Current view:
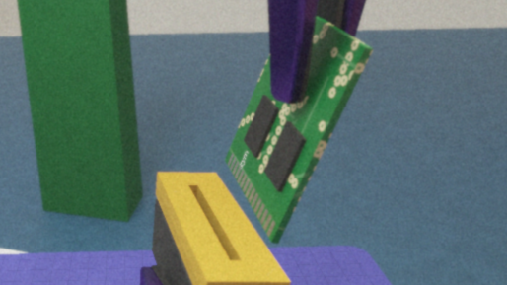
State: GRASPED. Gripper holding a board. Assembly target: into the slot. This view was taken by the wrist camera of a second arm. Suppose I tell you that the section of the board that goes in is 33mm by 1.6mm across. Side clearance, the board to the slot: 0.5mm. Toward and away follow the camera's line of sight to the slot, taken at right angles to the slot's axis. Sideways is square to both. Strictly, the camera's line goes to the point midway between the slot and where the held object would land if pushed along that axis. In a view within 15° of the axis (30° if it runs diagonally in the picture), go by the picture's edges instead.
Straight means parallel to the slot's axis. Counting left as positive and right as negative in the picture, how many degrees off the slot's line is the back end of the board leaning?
-15.2°
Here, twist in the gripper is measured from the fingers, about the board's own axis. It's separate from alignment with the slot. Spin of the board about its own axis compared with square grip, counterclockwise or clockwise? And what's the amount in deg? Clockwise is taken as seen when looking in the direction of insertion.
29.9° clockwise
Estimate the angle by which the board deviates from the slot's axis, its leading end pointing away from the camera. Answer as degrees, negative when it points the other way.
0.7
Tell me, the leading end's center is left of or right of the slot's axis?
Right
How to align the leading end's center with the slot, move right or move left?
Left
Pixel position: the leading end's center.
(247, 197)
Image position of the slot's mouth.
(212, 217)
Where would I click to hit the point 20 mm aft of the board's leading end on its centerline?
(280, 125)
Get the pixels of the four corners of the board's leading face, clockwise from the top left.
(224, 160), (229, 161), (277, 244), (270, 242)
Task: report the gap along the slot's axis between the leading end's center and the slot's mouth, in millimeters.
6
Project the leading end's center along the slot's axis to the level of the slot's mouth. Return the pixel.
(245, 218)
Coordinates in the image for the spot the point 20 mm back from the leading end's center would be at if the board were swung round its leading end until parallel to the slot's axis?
(256, 118)
